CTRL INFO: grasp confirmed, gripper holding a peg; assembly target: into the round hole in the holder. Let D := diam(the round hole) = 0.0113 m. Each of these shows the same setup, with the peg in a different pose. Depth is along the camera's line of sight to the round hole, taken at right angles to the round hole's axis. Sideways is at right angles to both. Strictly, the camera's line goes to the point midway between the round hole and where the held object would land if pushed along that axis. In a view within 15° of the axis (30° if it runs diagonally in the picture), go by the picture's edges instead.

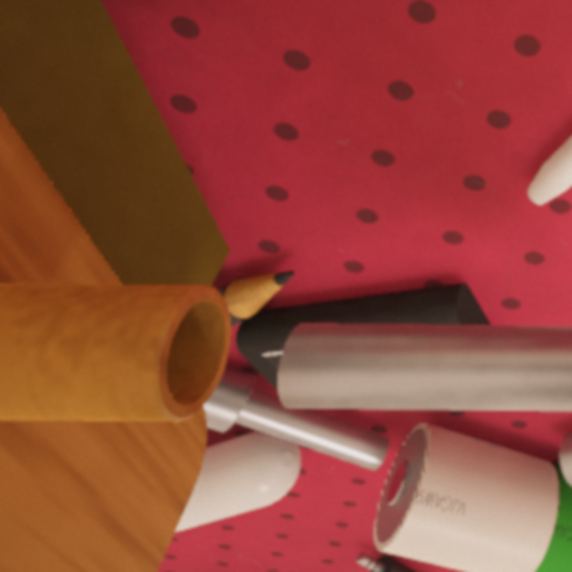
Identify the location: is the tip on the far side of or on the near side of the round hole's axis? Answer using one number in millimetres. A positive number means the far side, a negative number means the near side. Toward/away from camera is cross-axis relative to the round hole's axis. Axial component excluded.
1

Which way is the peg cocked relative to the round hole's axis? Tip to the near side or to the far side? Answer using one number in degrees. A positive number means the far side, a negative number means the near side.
0

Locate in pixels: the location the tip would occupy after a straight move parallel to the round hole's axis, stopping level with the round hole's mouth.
x=198, y=363

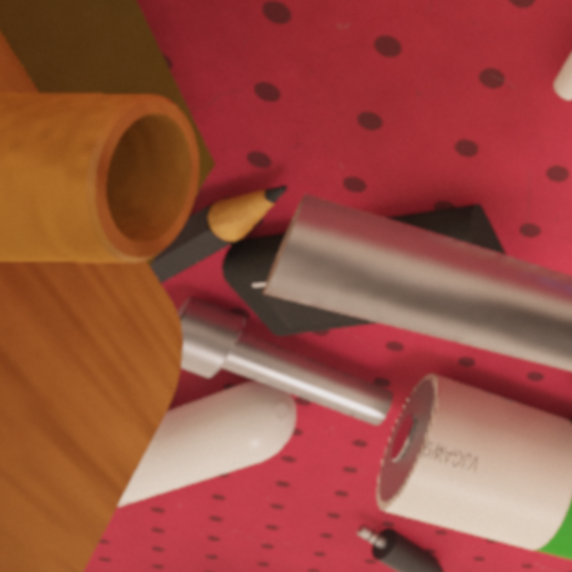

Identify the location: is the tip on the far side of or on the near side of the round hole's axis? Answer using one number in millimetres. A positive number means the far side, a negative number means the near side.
2

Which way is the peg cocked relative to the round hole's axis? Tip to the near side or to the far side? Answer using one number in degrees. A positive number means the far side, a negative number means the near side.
-27

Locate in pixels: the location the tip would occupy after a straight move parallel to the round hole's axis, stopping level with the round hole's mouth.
x=157, y=241

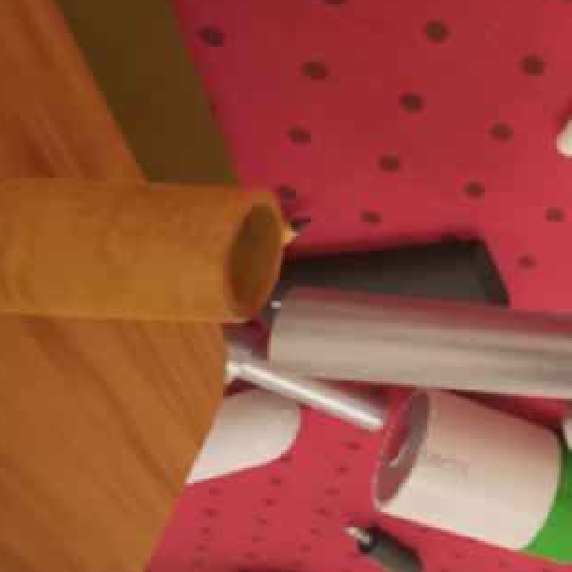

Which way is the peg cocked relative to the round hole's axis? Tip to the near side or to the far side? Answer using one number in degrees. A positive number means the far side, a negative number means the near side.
-3

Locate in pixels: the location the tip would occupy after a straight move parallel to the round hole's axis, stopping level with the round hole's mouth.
x=247, y=327

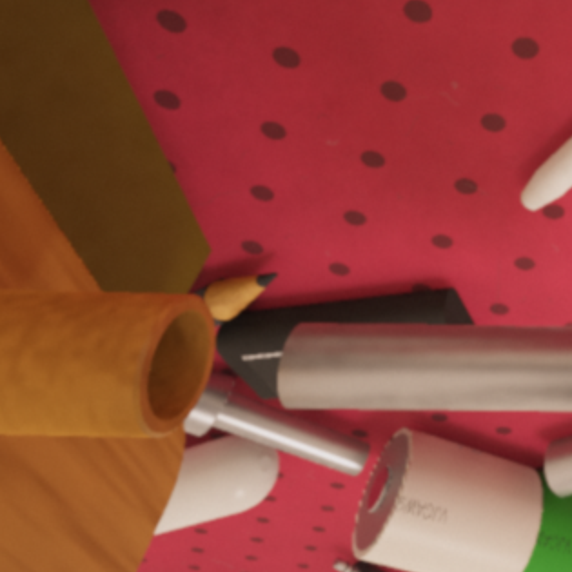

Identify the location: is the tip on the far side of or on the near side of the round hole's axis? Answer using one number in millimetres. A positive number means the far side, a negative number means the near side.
4

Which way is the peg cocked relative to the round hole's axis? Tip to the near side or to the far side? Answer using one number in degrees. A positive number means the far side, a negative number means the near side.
2

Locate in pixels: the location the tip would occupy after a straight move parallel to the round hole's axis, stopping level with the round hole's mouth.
x=198, y=362

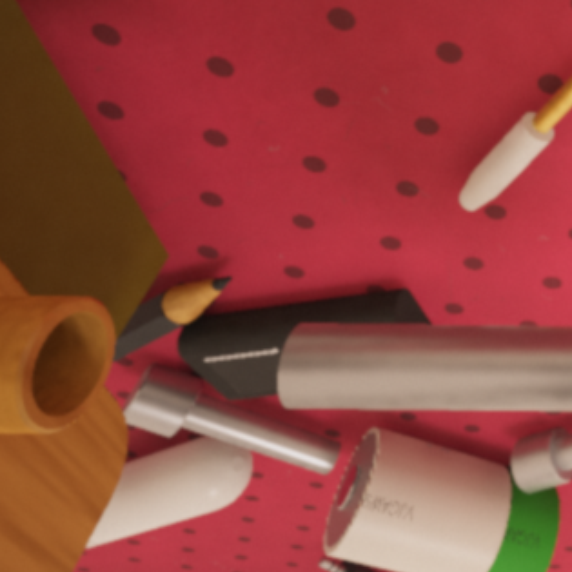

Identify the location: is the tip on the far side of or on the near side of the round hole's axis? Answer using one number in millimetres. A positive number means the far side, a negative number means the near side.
0

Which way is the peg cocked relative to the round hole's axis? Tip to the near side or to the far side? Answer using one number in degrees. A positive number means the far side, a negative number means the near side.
0

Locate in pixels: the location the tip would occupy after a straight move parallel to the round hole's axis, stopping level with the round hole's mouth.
x=72, y=362

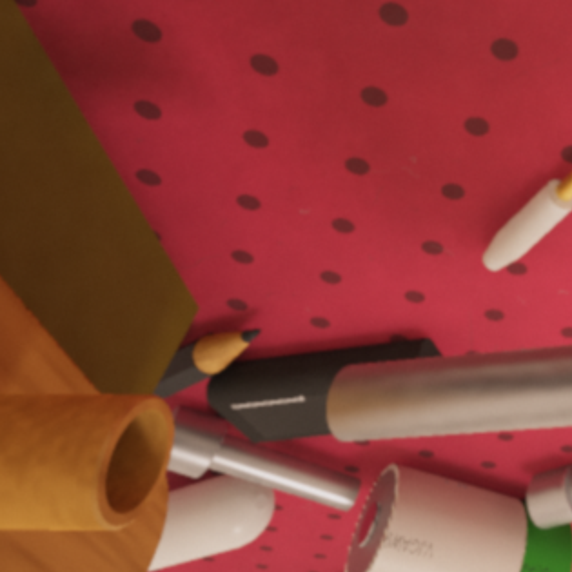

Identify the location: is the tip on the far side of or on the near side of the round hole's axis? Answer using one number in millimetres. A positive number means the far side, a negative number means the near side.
3

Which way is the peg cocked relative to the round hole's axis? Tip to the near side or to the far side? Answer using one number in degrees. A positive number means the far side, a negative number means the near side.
16

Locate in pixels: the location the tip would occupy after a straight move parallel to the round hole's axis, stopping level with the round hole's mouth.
x=169, y=400

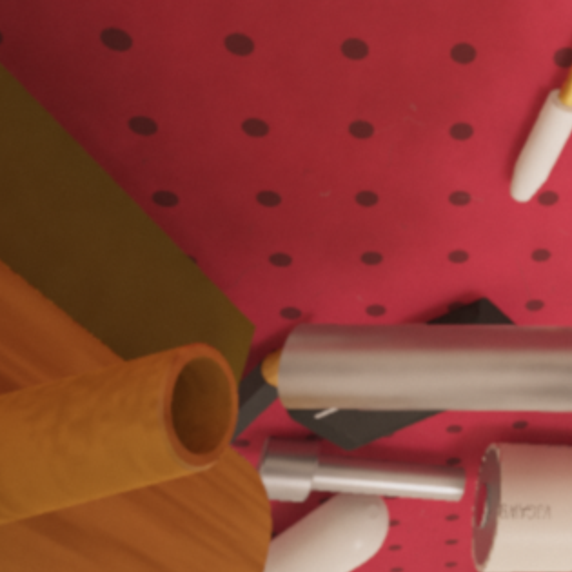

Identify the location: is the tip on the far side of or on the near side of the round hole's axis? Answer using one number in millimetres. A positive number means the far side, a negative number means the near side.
-5

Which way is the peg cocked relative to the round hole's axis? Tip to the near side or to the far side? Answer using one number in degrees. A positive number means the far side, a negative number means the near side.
-5

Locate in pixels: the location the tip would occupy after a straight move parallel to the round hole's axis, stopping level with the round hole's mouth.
x=171, y=398
